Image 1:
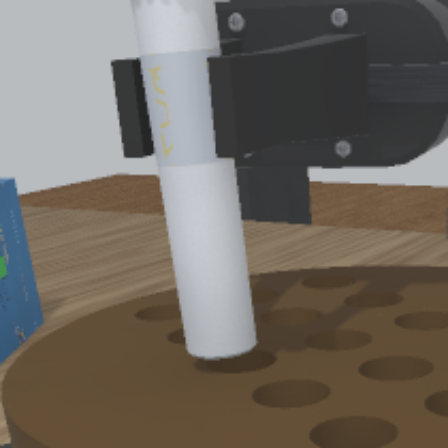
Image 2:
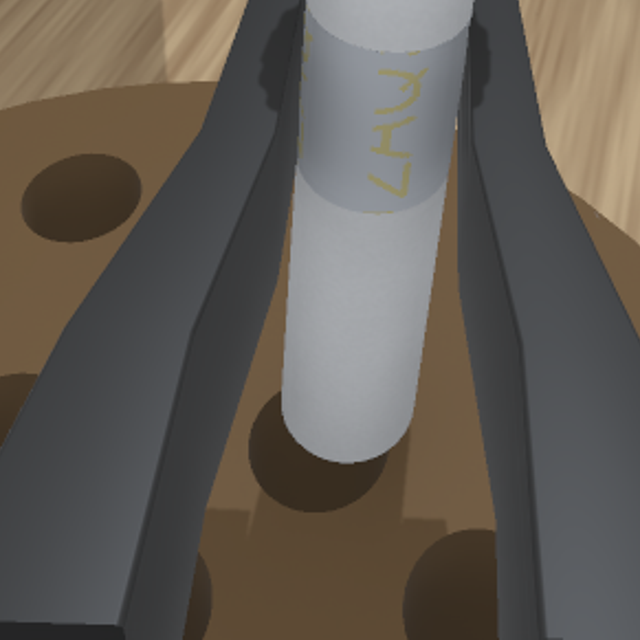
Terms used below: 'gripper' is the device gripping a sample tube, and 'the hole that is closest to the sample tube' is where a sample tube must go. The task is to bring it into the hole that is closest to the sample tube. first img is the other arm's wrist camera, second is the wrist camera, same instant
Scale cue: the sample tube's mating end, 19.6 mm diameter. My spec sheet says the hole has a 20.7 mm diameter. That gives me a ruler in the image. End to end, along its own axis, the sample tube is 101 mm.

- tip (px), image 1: x=222, y=349
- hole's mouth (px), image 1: x=241, y=360
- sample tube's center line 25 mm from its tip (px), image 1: x=209, y=259
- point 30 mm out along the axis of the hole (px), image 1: x=230, y=254
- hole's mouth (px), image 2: x=319, y=441
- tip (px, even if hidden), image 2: x=347, y=402
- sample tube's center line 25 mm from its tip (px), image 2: x=359, y=286
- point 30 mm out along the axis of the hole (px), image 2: x=324, y=302
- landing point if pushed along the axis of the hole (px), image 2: x=346, y=421
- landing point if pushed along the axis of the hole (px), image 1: x=224, y=364
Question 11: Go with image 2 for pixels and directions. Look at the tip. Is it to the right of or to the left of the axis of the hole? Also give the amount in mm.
3.9 mm right
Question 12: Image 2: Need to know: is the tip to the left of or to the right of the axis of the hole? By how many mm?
3.9 mm right
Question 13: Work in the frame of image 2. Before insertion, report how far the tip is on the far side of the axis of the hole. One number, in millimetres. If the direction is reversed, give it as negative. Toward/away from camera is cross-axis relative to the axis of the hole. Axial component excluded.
3.2
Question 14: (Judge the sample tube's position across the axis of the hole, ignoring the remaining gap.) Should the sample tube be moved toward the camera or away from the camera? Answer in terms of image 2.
toward the camera
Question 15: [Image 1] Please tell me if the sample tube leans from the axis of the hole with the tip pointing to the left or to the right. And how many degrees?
2° right
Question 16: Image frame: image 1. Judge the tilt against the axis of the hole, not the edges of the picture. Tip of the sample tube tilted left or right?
Right
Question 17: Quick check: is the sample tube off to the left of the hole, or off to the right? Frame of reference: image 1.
It's off to the left.
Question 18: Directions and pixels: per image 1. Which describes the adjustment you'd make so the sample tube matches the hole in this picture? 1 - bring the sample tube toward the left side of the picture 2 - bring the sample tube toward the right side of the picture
2
